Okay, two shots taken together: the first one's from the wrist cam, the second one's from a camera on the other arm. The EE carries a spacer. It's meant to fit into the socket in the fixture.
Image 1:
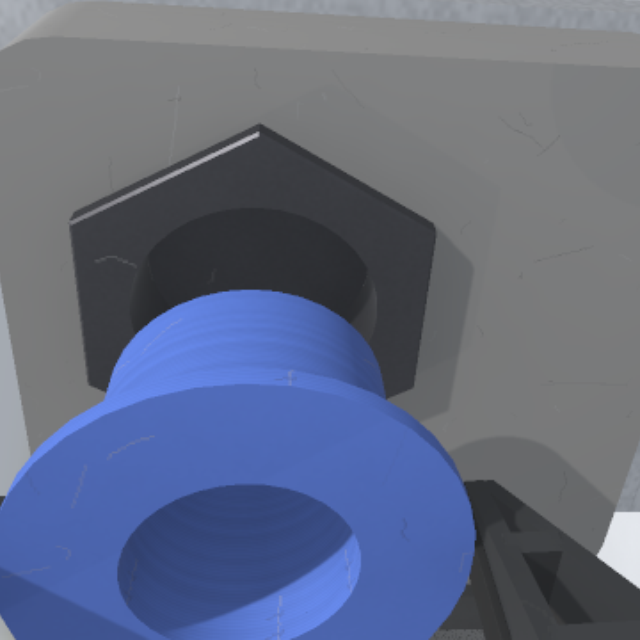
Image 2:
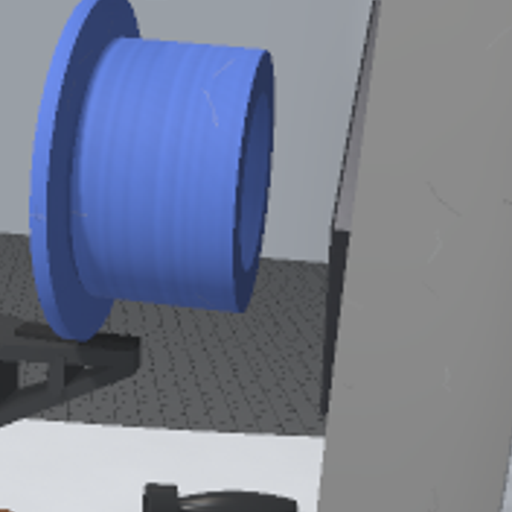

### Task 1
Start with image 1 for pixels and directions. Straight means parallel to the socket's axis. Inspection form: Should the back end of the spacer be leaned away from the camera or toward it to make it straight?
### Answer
The back end should be leaned 3° away from the camera.
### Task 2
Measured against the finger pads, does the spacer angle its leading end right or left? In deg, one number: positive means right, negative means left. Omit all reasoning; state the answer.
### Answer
0
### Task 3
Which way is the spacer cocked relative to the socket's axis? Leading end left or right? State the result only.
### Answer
left
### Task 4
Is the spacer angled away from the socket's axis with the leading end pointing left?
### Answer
yes
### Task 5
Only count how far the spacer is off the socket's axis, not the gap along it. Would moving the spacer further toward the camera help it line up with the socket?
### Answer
Yes
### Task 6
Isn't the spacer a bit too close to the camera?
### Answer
No
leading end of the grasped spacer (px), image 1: [248, 404]
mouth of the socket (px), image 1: [255, 313]
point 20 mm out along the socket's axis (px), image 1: [244, 427]
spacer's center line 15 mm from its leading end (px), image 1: [244, 507]
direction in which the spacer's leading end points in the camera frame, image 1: [-0.11, -0.40, 0.91]
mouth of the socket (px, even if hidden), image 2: [355, 198]
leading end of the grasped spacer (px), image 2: [255, 181]
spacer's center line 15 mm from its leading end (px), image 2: [141, 170]
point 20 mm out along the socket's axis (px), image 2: [197, 176]
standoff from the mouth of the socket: 13.2 mm
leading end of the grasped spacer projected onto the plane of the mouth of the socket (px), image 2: [358, 196]
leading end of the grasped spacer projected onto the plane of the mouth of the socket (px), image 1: [255, 332]
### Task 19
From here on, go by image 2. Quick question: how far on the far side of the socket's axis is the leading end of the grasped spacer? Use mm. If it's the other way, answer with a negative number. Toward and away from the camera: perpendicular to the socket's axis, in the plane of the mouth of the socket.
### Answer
3.3
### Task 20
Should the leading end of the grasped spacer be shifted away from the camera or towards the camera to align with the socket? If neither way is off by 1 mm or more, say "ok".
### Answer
towards
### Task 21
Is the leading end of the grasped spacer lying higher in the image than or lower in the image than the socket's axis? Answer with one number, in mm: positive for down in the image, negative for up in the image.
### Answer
-0.3
